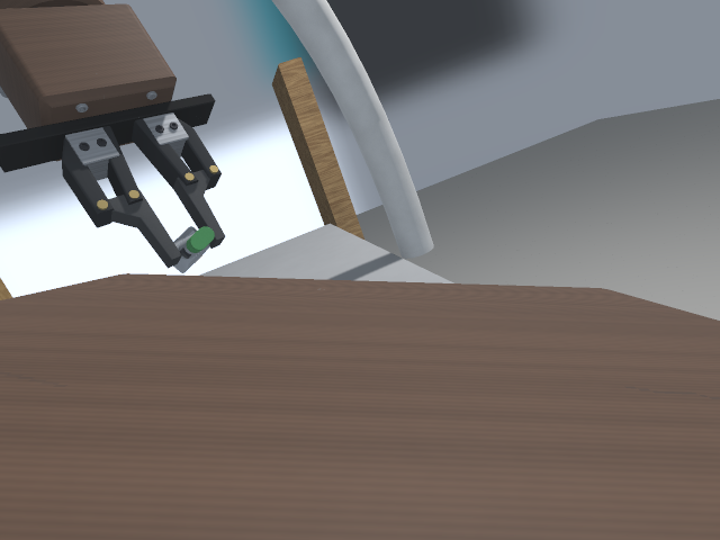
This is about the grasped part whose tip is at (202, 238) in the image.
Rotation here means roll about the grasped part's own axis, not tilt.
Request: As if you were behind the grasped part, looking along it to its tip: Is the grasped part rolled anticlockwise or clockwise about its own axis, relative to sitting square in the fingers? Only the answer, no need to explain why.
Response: clockwise
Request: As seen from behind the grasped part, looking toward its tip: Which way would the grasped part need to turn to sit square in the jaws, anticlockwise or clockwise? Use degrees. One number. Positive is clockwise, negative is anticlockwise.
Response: -20
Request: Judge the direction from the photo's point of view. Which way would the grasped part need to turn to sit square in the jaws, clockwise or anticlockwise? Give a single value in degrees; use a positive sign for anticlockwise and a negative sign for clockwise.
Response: -20
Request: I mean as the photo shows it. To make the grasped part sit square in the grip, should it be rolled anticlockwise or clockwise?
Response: clockwise
